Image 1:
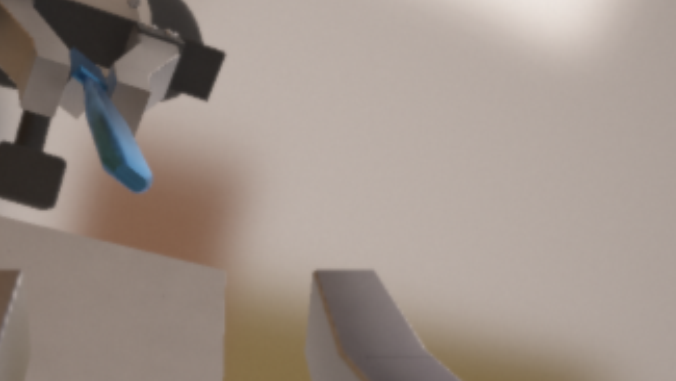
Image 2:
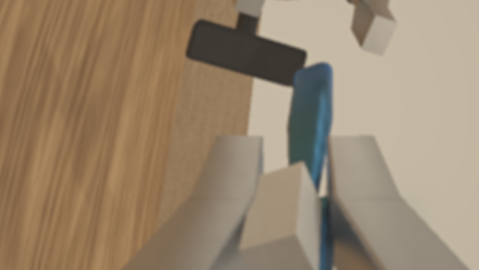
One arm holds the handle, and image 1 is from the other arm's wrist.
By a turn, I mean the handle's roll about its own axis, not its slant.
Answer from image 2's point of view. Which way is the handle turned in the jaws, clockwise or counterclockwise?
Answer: Counterclockwise
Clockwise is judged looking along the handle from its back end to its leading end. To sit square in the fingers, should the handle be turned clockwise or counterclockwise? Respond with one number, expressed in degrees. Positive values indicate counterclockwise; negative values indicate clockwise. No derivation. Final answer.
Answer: -21.7
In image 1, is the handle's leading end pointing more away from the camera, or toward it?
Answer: Toward
